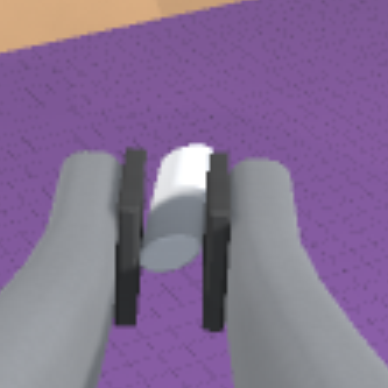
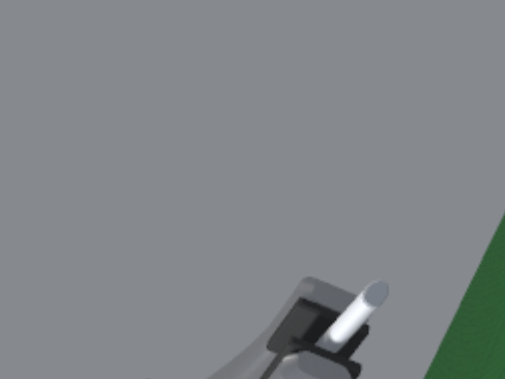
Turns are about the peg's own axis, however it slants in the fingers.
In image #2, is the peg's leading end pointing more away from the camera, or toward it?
Toward
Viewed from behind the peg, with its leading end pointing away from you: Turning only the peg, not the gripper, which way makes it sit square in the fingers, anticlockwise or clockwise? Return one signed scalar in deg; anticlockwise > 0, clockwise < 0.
-24
